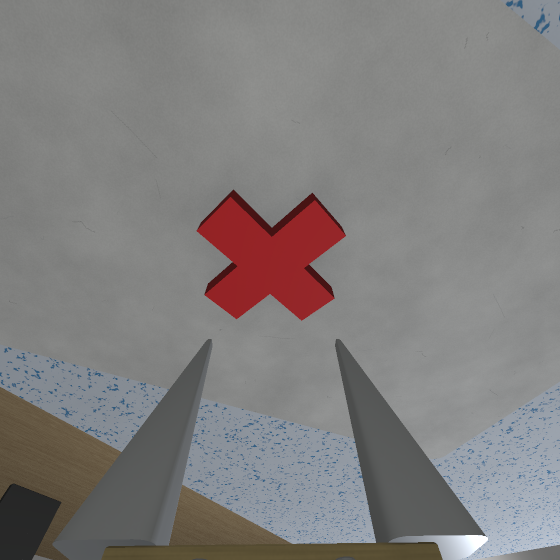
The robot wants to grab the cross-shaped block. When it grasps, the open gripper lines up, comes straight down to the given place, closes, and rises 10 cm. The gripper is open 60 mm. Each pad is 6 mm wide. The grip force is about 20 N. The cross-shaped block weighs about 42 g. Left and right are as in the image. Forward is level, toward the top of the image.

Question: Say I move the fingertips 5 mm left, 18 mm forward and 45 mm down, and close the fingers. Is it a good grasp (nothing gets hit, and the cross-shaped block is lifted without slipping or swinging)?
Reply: Yes.
